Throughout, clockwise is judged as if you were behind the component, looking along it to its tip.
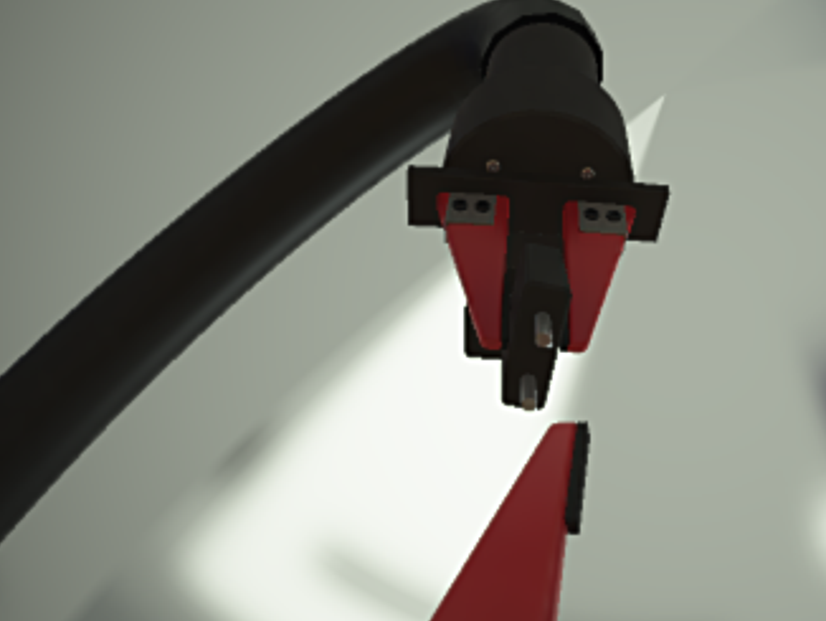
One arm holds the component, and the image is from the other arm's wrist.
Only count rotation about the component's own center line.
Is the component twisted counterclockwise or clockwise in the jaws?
counterclockwise

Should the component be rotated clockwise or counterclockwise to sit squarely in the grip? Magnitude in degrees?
clockwise, 8.5 deg
